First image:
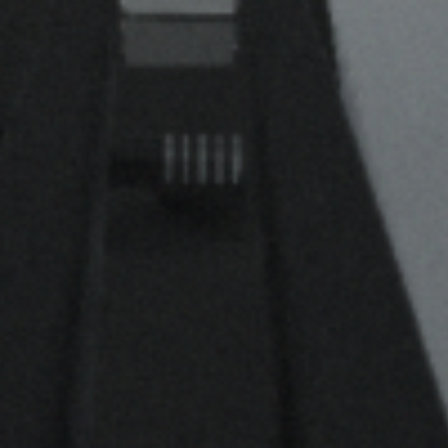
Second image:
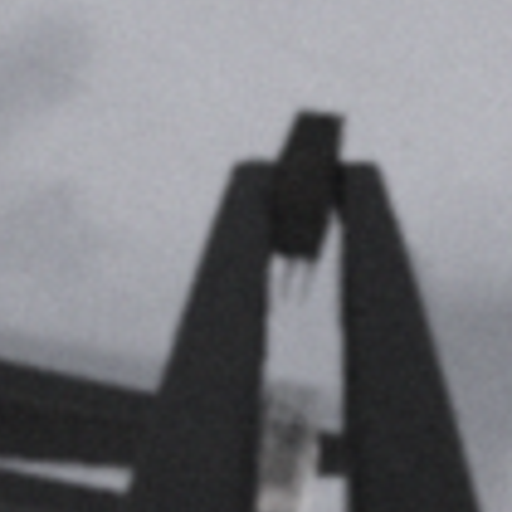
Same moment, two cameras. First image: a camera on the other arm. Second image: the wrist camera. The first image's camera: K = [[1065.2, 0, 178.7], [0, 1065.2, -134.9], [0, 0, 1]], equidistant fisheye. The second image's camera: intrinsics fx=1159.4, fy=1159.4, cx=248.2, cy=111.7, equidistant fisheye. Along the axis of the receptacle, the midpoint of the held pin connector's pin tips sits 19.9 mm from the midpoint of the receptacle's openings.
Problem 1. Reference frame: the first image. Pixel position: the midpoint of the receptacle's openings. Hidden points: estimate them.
(179, 47)
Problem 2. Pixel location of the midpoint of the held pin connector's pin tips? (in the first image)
(202, 145)
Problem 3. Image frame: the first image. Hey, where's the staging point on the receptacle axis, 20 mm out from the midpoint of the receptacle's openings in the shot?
(179, 143)
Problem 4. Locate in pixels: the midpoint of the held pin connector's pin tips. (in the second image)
(300, 279)
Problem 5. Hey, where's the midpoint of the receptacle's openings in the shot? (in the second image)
(288, 414)
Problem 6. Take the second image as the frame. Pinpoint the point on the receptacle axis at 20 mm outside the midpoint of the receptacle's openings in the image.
(299, 294)
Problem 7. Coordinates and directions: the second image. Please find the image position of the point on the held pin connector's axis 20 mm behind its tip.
(312, 141)
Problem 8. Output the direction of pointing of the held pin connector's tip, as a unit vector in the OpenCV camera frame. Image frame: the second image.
[-0.05, 0.90, 0.43]
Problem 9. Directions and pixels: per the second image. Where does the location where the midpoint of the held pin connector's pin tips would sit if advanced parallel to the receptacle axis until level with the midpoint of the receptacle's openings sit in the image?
(290, 398)
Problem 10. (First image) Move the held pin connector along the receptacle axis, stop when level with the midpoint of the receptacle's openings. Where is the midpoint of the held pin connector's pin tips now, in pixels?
(204, 50)
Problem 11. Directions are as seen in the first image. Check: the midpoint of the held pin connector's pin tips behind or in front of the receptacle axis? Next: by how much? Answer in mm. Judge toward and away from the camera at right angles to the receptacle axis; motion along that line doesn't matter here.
in front, 0.5 mm
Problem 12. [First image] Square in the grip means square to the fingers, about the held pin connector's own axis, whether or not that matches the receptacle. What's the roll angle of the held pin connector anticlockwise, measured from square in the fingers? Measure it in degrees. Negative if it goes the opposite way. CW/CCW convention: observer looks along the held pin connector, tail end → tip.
-10
